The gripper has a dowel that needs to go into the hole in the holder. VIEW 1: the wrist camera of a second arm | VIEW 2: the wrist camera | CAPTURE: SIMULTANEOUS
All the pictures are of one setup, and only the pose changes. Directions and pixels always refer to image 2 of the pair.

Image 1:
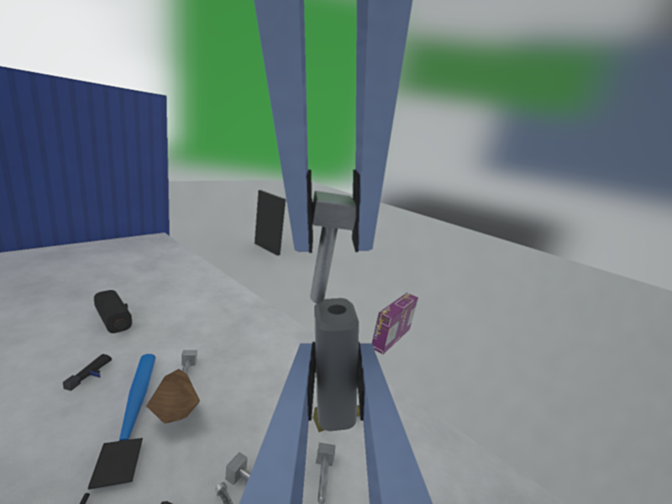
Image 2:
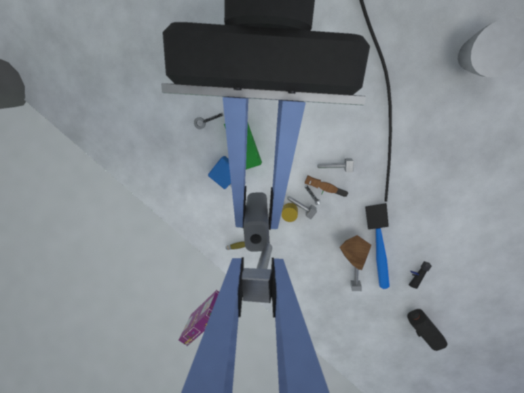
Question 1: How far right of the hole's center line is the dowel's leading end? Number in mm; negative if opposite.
+9.1
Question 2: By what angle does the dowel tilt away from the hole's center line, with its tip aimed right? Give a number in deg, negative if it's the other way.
+10
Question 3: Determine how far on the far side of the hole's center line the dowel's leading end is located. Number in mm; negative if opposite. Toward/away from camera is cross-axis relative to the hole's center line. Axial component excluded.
+4.9
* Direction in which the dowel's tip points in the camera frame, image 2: [0.17, -0.34, 0.93]
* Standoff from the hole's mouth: 1.3 mm

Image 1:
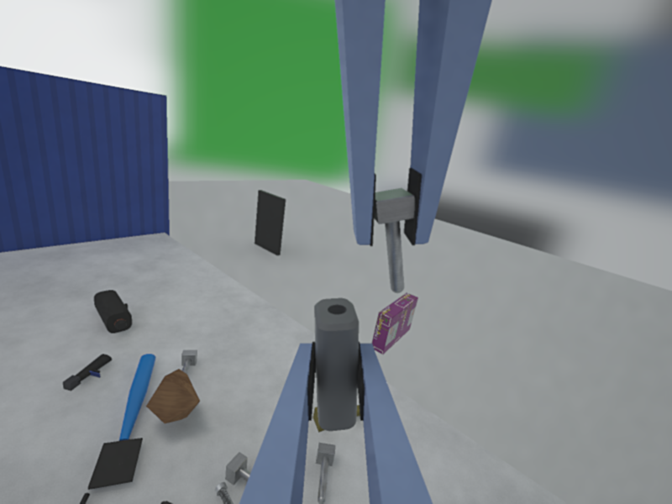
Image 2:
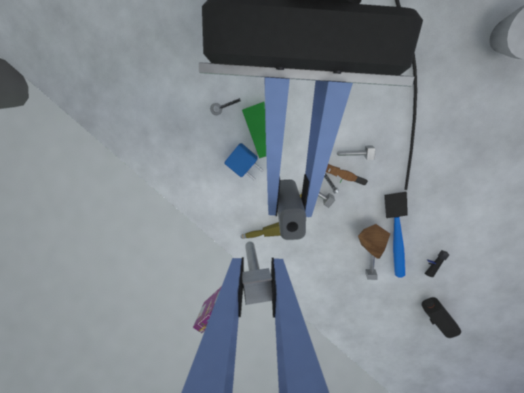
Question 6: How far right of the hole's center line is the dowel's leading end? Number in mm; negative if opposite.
-31.5
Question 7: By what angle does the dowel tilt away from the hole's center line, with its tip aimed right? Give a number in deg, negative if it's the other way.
-8
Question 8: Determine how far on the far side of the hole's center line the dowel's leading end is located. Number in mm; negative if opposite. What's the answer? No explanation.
+11.8
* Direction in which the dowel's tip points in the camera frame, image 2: [-0.15, -0.39, 0.91]
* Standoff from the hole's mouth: 0.4 mm

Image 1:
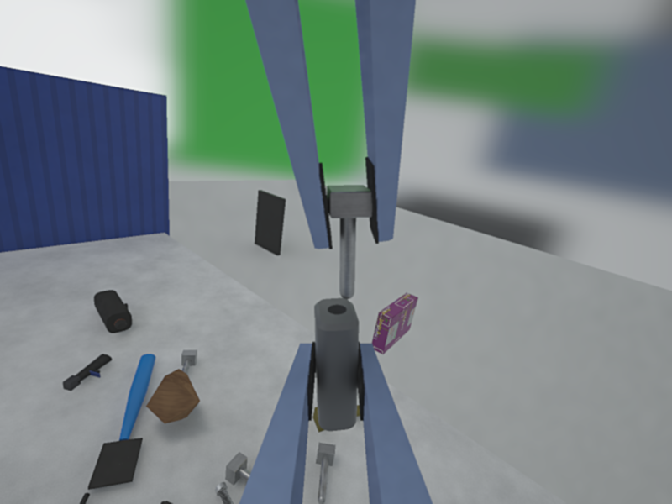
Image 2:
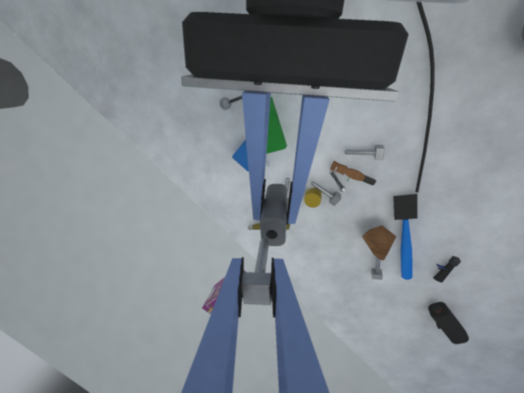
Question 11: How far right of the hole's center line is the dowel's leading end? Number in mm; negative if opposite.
-4.4
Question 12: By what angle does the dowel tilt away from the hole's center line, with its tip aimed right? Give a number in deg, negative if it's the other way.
0
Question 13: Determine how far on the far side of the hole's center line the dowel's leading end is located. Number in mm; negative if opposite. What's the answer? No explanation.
+2.5
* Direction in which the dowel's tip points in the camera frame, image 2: [0.11, -0.49, 0.87]
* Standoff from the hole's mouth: 4.4 mm

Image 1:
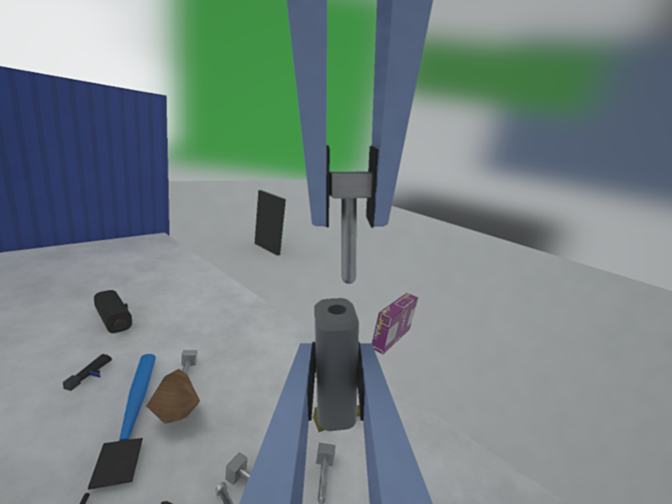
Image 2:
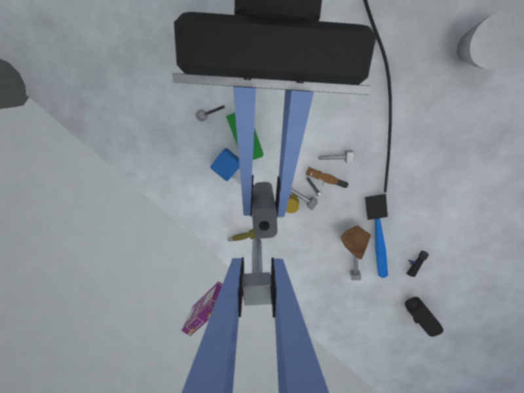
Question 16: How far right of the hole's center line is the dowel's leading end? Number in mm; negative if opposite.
-5.8
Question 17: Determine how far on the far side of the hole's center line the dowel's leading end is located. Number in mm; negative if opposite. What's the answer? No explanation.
+5.4
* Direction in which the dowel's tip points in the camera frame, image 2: [-0.02, -0.50, 0.87]
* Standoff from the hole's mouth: 9.9 mm

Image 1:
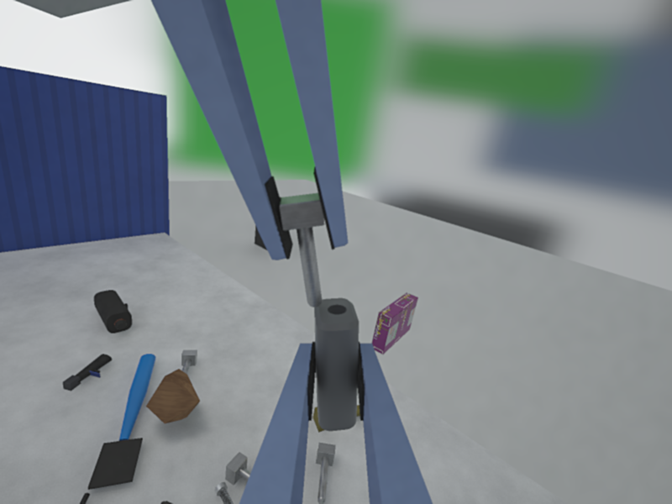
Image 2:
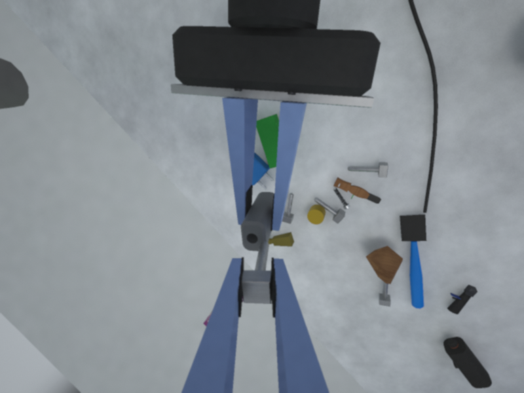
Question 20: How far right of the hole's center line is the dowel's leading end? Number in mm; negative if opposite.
+9.8
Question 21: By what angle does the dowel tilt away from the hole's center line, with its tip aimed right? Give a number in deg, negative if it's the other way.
-5
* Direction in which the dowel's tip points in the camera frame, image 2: [0.11, -0.41, 0.91]
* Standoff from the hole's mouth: 0.7 mm
